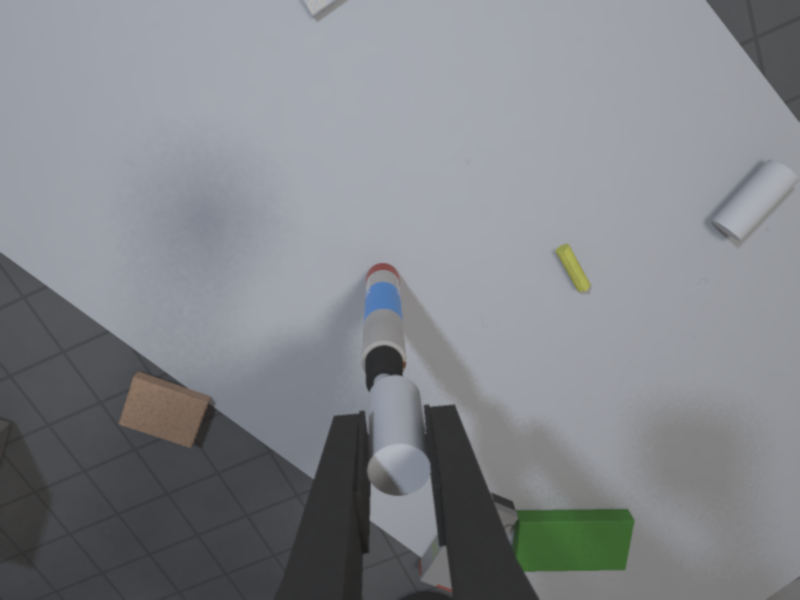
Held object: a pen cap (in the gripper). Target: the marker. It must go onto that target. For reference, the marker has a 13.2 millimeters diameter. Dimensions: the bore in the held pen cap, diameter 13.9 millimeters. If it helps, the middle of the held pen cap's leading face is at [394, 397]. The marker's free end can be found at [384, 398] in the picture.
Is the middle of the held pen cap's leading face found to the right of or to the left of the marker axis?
Right

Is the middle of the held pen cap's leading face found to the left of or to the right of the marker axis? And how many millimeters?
3.1 mm right

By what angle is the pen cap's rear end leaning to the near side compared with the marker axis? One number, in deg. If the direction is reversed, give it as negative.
-1
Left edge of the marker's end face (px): [378, 398]
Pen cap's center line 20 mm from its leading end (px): [397, 435]
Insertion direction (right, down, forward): [-0.03, -0.35, 0.93]
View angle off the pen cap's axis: 31°
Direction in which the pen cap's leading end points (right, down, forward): [-0.04, -0.37, 0.93]
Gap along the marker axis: 0.3 mm
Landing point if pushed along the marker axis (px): [394, 397]
